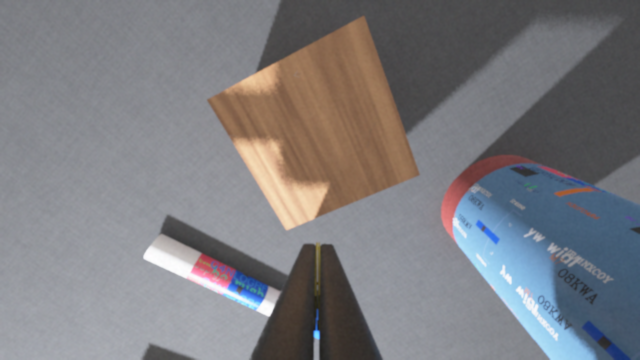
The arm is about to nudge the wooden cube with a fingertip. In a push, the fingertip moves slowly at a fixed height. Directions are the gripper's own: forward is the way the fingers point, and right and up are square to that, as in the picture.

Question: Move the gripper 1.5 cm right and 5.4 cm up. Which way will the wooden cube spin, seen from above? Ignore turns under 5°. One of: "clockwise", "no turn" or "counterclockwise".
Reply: counterclockwise

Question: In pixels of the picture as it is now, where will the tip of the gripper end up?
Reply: [360, 142]

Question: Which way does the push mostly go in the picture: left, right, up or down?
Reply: up

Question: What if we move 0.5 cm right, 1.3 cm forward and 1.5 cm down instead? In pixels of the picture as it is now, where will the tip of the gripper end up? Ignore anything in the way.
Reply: [327, 264]

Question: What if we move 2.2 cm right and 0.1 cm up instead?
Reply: [367, 257]

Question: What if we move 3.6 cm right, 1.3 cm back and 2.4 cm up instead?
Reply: [415, 229]

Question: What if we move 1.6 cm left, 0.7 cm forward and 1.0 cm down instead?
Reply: [285, 265]

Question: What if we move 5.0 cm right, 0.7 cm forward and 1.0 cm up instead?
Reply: [425, 232]

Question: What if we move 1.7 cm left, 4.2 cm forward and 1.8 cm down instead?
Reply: [290, 237]

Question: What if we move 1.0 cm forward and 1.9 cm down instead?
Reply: [317, 275]
